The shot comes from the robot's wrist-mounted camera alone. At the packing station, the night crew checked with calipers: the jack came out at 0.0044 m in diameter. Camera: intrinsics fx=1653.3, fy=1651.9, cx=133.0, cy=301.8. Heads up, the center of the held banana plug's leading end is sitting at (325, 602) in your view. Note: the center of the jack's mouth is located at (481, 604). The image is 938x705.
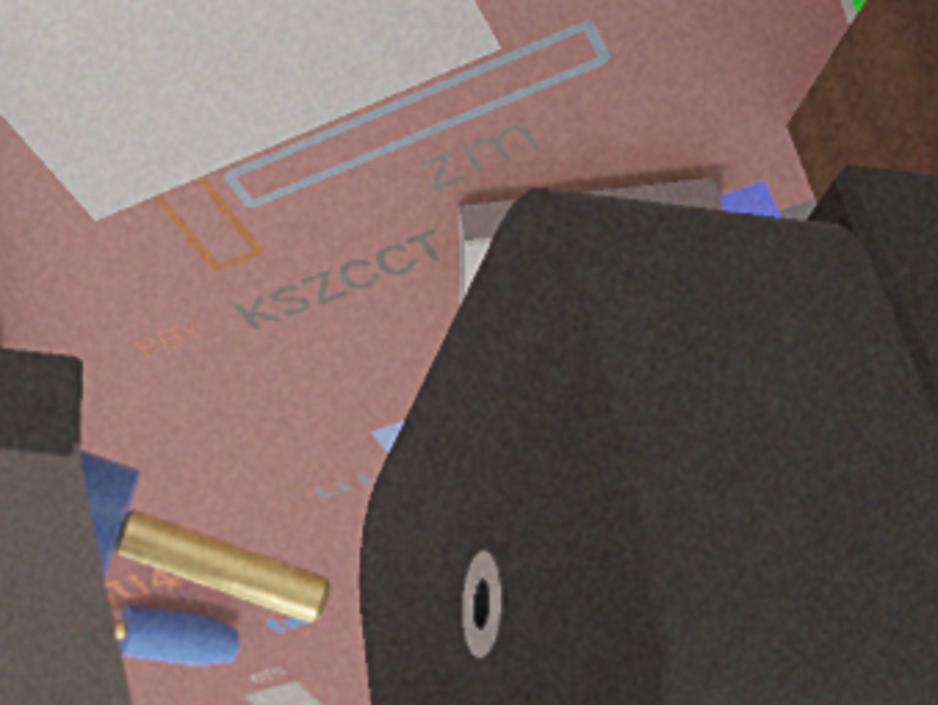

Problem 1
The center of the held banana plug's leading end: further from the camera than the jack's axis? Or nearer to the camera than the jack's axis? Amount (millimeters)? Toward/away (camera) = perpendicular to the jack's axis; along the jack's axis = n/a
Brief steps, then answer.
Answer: Tip at (325, 602), jack at (481, 604)
Gap along the axis ≈ 13.6 mm
Pushed straight in, it lands at (483, 615)
Its miss has a component of 2.4 px nearer to the camera
Scale that way ≈ 4.22 px/mm
Offset = 2.4 / 4.22 = 0.6 mm
Answer: 0.6 mm nearer

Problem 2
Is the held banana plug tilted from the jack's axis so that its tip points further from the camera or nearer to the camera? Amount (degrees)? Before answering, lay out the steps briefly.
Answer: If it were straight, the held banana plug would be seen about 75° from end-on
It's seen about 85° from end-on
Its back end leans 85 - 75 = 10° further from the camera, so its tip points nearer to the camera
Answer: 10° nearer

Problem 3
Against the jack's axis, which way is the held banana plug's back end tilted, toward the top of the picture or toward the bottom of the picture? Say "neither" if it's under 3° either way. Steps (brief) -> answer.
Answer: Tip at (325, 602)
10 mm back along its center line: (210, 561)
If it were straight, that would be at (206, 591)
The difference has a component of 30.8 px toward the top of the picture
At about 12.29 px/mm, that's 30.8 / 12.29 = 2.5 mm
Its back end leans asin(2.5 / 10) = 14° that way, so its tip points toward the bottom of the picture
Answer: up

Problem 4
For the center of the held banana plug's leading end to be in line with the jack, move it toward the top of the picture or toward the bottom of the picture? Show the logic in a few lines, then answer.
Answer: Tip at (325, 602), jack at (481, 604)
Gap along the axis ≈ 13.6 mm
Pushed straight in, it lands at (483, 615)
Its miss has a component of 11.4 px toward the bottom of the picture
Scale that way ≈ 12.1 px/mm
Offset = 11.4 / 12.1 = 0.9 mm
Answer: up

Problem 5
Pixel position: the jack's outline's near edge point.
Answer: (490, 604)

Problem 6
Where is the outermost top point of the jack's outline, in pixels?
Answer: (482, 577)

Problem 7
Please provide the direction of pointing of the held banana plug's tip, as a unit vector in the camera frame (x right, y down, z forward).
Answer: [0.94, 0.32, -0.09]
